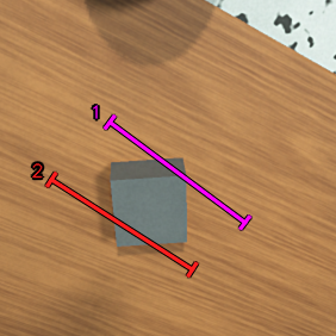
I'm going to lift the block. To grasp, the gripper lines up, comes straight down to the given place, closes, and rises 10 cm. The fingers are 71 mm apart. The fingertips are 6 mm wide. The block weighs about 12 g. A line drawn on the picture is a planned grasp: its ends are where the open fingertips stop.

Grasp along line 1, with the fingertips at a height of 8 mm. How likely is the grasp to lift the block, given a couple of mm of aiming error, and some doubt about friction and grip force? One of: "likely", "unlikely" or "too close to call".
unlikely
